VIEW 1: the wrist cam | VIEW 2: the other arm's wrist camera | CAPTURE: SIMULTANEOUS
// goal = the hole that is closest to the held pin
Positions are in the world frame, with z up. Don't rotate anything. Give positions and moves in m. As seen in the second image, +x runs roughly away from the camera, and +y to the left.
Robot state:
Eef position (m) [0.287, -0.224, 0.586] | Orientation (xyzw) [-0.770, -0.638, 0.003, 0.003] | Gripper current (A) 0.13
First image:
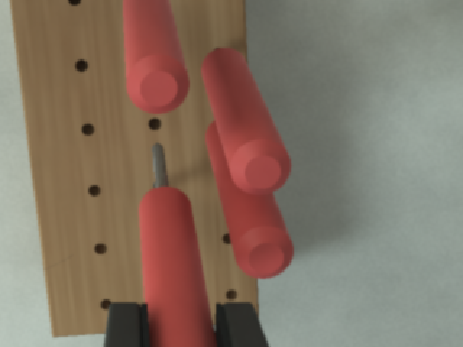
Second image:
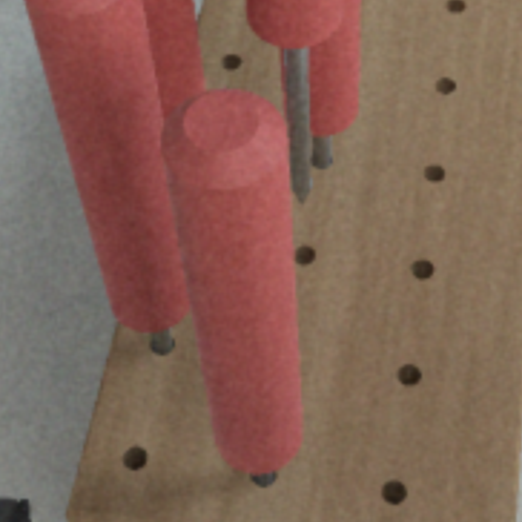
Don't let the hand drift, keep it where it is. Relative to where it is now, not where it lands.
[0.000, 0.000, 0.000]
